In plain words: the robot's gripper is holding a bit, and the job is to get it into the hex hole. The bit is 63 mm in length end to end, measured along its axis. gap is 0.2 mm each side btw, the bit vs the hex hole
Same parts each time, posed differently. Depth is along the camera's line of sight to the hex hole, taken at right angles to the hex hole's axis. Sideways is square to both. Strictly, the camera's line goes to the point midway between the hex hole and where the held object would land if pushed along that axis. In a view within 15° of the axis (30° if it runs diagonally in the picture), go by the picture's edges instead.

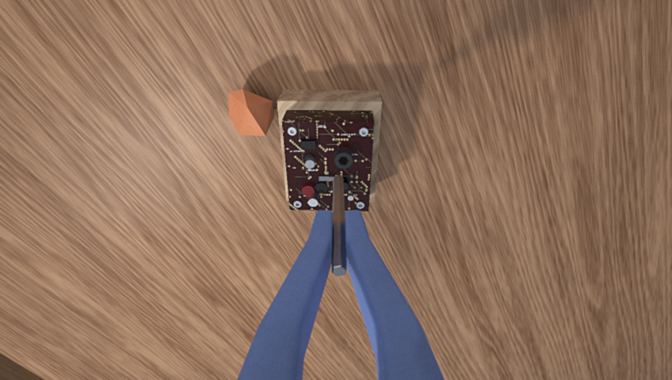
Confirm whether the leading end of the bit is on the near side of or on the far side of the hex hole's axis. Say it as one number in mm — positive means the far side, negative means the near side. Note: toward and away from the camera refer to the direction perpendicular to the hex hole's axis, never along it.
-1.8
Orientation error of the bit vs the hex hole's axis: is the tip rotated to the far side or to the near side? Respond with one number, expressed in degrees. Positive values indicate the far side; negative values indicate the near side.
1
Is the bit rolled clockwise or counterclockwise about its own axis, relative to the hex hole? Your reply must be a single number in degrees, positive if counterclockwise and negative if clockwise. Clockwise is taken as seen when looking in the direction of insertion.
17
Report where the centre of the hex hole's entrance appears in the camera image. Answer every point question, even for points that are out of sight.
[343, 160]

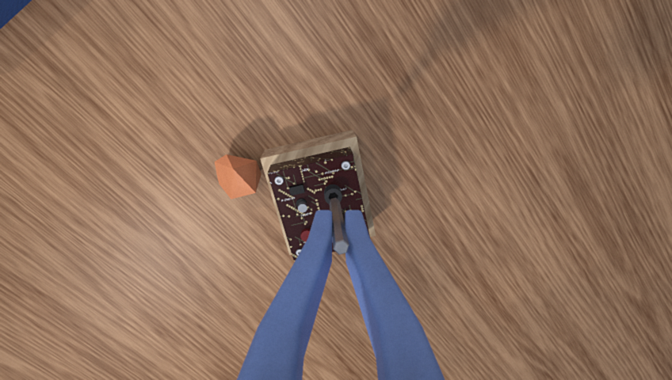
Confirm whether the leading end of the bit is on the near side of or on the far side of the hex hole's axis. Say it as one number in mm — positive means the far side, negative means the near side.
-5.2
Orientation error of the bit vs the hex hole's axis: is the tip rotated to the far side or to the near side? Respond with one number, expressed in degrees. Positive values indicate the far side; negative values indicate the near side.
9
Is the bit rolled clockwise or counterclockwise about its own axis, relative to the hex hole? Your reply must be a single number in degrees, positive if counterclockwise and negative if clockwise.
2
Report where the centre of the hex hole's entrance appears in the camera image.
[333, 196]

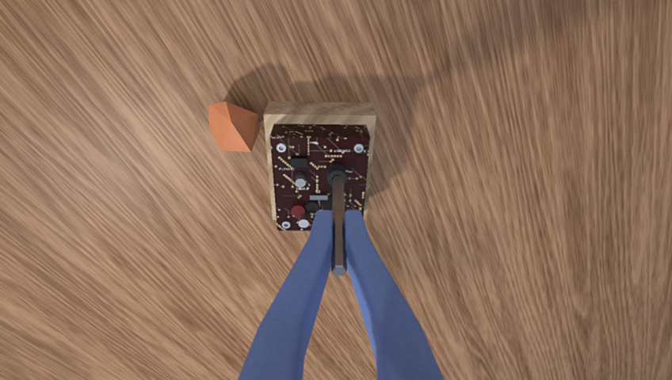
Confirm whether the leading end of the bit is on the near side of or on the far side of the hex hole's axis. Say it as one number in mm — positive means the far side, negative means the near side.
-3.5
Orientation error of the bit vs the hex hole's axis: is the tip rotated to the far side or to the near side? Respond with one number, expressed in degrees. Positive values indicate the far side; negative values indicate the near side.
1
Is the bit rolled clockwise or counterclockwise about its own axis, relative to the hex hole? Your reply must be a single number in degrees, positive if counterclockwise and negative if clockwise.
1
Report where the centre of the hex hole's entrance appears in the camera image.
[337, 179]

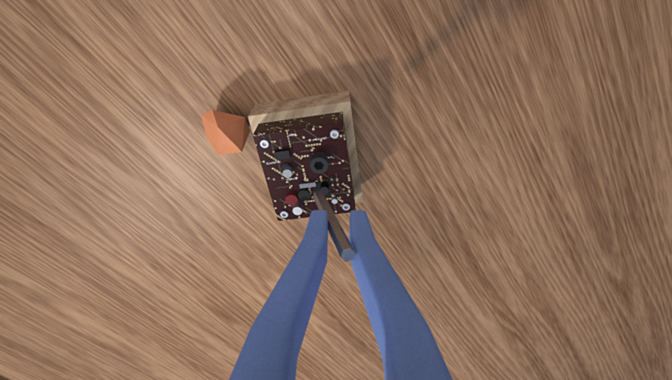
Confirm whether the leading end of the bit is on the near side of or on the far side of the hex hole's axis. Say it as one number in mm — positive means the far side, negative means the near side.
4.0
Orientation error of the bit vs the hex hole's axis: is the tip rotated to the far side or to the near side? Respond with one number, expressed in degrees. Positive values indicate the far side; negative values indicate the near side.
15
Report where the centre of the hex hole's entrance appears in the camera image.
[318, 165]

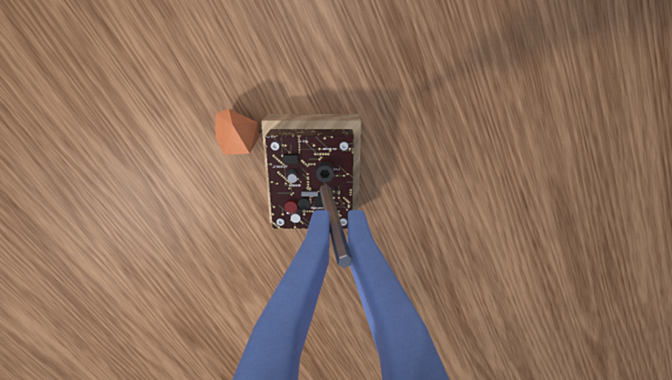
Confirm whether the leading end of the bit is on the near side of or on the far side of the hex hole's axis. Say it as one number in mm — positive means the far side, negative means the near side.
-1.2
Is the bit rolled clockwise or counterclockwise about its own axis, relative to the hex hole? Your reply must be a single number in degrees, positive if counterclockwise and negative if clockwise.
17
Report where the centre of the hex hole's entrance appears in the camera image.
[324, 174]

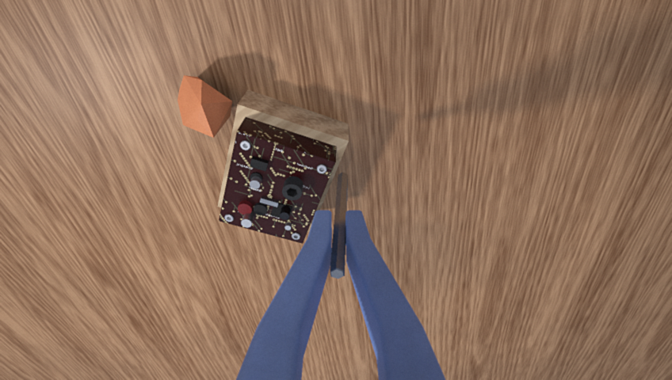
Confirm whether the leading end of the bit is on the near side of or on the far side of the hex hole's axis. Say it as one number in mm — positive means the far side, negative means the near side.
-13.3
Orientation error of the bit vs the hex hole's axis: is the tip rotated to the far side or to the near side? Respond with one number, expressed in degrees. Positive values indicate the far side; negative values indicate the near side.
1
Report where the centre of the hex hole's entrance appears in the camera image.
[291, 192]

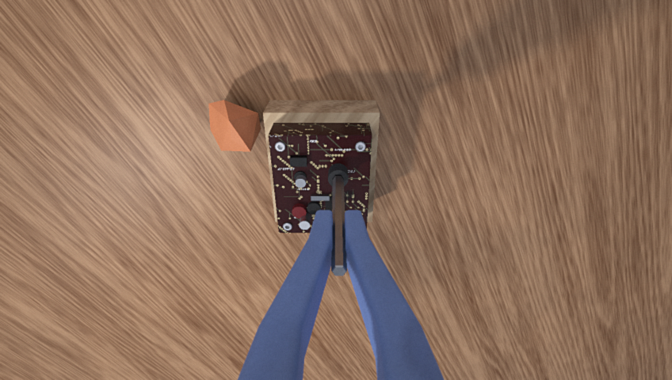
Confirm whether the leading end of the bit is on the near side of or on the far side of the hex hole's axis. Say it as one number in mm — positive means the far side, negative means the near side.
0.0
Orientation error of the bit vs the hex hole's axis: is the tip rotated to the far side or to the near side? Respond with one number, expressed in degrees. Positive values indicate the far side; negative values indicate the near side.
0
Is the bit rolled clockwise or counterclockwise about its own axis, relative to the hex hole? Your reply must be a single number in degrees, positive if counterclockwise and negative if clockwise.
0
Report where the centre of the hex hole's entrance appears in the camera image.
[338, 179]

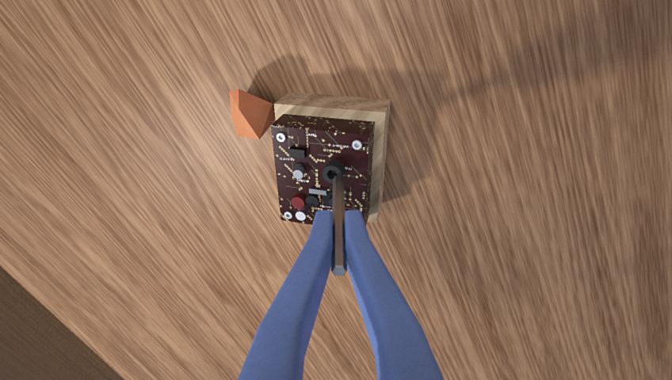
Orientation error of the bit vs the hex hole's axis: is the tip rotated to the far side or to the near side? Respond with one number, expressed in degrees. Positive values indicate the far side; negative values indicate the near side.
6
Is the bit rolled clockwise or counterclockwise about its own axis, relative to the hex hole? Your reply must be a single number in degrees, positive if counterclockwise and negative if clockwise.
0
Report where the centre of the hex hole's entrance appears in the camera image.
[332, 174]
